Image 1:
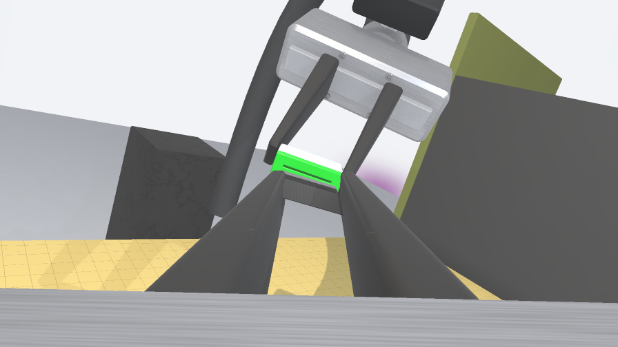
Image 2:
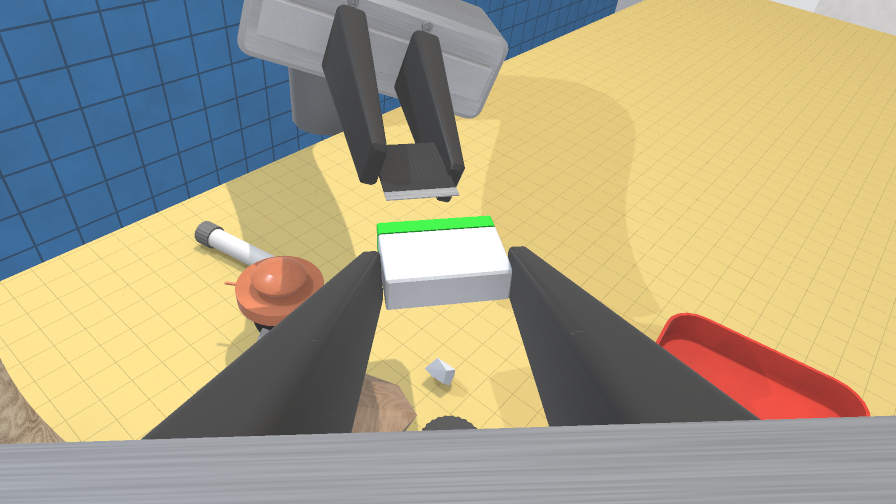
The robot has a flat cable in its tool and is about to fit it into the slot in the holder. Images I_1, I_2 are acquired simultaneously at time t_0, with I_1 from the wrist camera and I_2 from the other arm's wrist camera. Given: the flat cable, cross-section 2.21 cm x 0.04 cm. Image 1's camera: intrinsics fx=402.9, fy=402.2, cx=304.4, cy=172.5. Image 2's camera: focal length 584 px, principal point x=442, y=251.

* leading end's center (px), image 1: x=309, y=179
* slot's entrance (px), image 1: x=307, y=174
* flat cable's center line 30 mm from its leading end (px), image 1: x=314, y=204
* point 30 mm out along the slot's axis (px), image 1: x=305, y=193
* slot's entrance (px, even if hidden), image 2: x=433, y=232
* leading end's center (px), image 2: x=423, y=197
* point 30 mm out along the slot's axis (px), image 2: x=418, y=175
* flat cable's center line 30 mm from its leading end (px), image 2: x=403, y=148
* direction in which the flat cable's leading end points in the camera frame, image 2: [0.24, 0.62, -0.75]
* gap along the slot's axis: 14.6 mm
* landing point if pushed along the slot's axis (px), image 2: x=431, y=227
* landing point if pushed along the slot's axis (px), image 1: x=310, y=170
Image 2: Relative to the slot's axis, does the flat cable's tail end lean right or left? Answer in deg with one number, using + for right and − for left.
-4
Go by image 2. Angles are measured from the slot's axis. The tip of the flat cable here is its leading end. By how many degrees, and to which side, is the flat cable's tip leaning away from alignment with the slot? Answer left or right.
4 degrees, right
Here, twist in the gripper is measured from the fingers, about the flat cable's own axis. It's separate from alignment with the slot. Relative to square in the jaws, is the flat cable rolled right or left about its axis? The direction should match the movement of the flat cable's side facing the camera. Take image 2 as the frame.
left
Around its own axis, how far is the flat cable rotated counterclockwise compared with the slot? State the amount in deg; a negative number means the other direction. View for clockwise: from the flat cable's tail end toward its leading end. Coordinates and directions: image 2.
2
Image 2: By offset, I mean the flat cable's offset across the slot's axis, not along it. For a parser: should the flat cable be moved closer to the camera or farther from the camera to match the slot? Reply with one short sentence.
It should be moved farther from the camera.
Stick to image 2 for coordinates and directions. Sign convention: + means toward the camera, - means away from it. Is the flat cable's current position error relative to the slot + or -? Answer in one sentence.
The error is +.
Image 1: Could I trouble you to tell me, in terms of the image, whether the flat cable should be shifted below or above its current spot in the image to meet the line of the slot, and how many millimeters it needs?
Below, 1.7 mm
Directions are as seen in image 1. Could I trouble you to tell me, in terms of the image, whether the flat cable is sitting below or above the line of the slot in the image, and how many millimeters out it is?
Above, 1.7 mm
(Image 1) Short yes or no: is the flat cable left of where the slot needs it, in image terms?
No
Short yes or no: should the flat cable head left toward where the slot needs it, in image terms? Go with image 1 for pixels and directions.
Yes
